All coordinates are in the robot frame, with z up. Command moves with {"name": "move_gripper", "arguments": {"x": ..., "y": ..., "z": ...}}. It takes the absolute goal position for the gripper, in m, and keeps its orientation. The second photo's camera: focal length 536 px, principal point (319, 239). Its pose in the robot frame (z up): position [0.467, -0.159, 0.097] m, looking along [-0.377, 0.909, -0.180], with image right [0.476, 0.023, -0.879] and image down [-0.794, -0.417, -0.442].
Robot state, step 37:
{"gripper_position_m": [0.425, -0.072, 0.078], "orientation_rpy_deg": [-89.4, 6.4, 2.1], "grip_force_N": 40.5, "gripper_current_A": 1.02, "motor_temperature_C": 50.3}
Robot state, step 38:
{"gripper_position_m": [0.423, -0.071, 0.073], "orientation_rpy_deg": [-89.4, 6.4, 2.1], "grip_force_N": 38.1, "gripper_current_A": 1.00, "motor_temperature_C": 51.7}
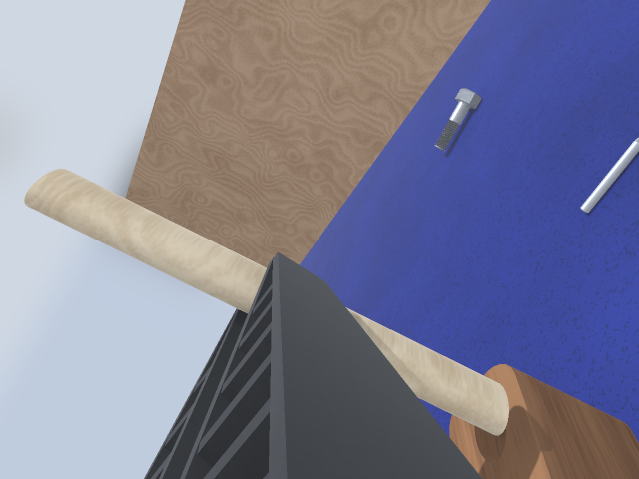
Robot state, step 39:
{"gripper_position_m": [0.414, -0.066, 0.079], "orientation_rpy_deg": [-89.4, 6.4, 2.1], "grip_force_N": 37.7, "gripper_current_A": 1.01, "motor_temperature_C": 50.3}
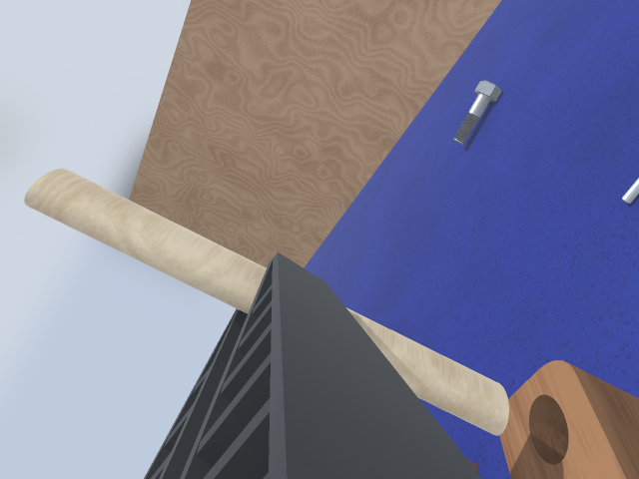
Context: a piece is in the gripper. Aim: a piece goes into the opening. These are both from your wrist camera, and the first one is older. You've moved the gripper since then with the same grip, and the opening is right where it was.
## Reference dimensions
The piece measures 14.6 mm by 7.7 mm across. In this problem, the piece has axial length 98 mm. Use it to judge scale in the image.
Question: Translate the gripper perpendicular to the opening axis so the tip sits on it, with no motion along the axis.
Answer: {"name": "move_gripper", "arguments": {"x": 0.414, "y": -0.065, "z": 0.079}}

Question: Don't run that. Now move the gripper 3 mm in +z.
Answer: {"name": "move_gripper", "arguments": {"x": 0.414, "y": -0.066, "z": 0.082}}

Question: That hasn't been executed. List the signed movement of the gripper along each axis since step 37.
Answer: [-0.011, 0.006, 0.001]

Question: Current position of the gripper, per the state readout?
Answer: [0.414, -0.066, 0.079]
